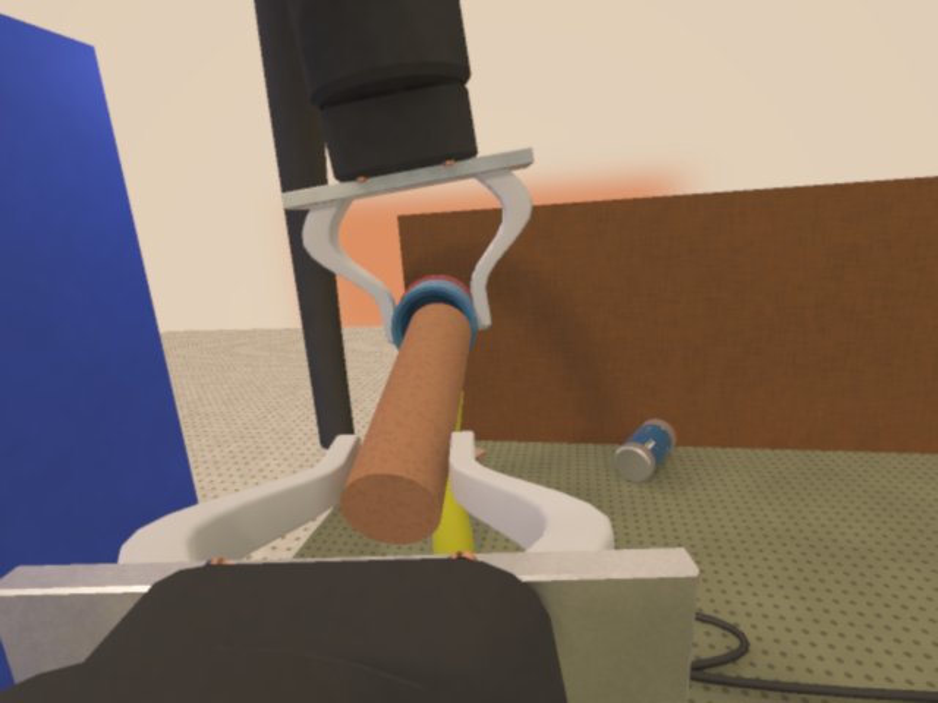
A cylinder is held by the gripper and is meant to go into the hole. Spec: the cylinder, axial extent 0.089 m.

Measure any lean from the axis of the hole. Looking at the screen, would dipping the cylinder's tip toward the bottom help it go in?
Yes
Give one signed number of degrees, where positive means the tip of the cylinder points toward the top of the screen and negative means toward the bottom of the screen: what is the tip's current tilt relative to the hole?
17
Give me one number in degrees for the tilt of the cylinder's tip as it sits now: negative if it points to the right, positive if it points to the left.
-5°
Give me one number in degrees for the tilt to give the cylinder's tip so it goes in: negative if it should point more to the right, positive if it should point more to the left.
+5°
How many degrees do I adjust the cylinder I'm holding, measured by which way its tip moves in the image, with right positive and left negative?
-5°
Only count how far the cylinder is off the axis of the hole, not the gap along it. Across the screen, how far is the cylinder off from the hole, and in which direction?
2.8 mm to the right
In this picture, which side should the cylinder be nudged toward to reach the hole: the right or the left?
It should be nudged toward the left.
